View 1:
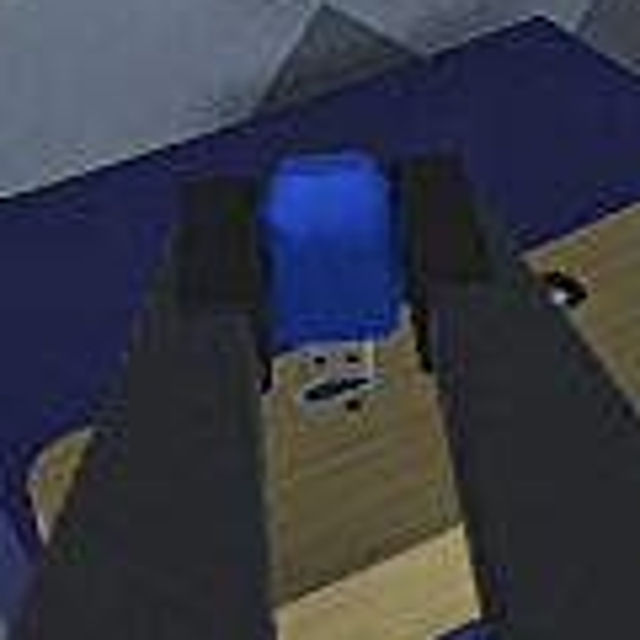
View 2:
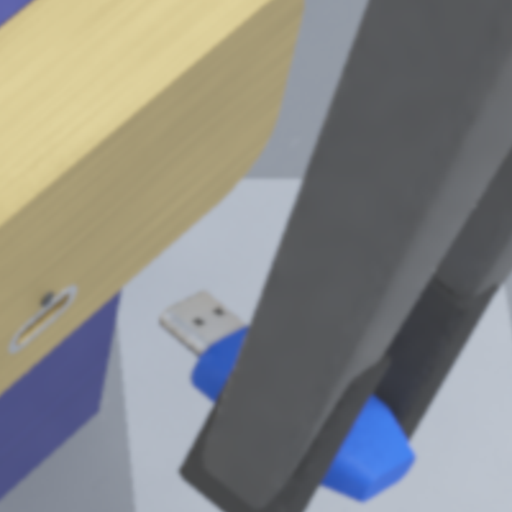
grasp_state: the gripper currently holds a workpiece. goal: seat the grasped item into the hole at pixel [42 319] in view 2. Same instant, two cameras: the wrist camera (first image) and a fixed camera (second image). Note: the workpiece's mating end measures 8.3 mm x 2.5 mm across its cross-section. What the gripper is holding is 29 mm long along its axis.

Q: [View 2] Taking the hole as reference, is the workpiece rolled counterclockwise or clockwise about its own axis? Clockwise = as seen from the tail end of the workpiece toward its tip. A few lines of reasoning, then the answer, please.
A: Across its tip, its midline runs from (176, 315) to (185, 297)
Matched to the hole, that would run from (179, 313) to (182, 299)
So it's rolled about 25° clockwise
Final answer: Clockwise

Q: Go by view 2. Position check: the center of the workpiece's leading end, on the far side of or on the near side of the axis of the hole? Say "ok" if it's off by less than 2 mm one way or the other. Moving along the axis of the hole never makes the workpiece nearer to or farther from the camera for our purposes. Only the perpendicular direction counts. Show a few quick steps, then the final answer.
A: View 2: tip at (181, 306), hole at (42, 319)
View 1: tip at (337, 374), hole at (335, 387)
Let g be the gap along the axis, d the offset away from view 2's camera, and s the offset downward in view 2
s ≈ -10.5 mm
In view 2 it looks 10.2 mm out along the axis: 0.95 g + 0.31 d = 10.2
In view 1 it looks 0.3 mm across the axis (right is positive): -0.8 d + 0.6 s = 0.3
Solving: g = 13.4 mm, d = -8.2 mm
Final answer: Near side

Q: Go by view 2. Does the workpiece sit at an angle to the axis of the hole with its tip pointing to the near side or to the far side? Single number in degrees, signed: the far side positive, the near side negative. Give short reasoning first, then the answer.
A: Tip at (181, 306)
20 mm back along its center line: (323, 425)
If it were straight, that would be at (325, 426)
The difference has a component of 1.8 px to the near side
At about 2.29 px/mm, that's 1.8 / 2.29 = 0.8 mm
Its tail end leans asin(0.8 / 20) = 2° that way, so its tip points to the far side
Final answer: 2

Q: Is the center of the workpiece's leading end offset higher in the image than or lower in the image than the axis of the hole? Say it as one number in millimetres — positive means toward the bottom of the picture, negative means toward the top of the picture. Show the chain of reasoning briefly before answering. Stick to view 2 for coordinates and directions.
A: Tip at (181, 306), hole at (42, 319)
Gap along the axis ≈ 13.5 mm
Pushed straight in, it lands at (86, 228)
Its miss has a component of 97.6 px toward the top of the picture
Scale that way ≈ 9.32 px/mm
Offset = 97.6 / 9.32 = 10.5 mm
Final answer: -10.5

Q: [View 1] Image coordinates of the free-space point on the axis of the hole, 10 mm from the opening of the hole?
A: (329, 325)

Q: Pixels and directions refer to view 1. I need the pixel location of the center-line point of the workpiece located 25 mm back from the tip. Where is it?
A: (327, 194)

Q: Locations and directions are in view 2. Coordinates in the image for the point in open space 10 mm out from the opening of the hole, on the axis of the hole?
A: (110, 376)

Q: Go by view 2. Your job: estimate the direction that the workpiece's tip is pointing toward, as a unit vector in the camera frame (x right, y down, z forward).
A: [-0.70, -0.58, 0.40]

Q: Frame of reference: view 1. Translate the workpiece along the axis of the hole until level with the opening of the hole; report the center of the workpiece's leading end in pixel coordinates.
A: (346, 460)
